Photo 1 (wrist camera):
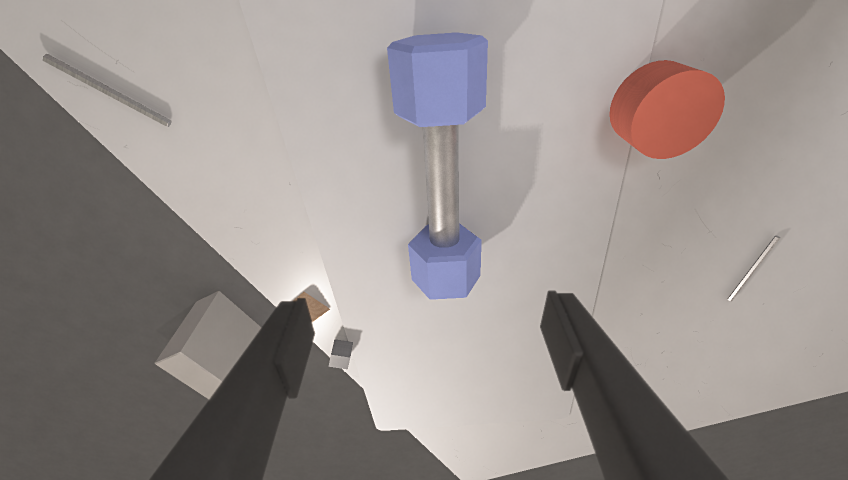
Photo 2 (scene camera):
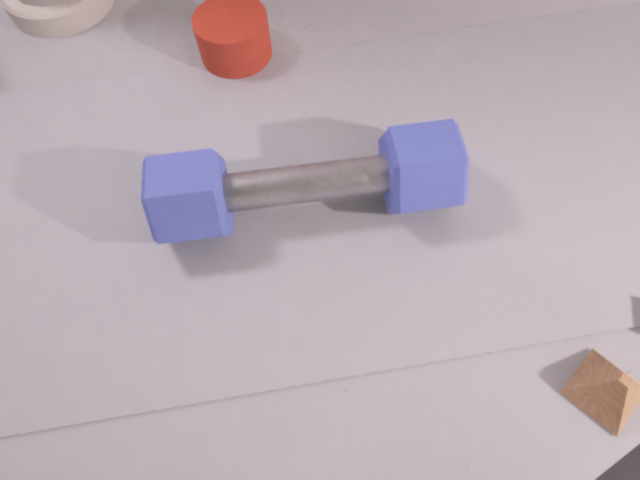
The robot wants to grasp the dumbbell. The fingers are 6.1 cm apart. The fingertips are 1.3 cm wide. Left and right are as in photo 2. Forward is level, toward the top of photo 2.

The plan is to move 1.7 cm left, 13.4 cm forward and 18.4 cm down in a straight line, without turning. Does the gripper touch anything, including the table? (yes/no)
yes
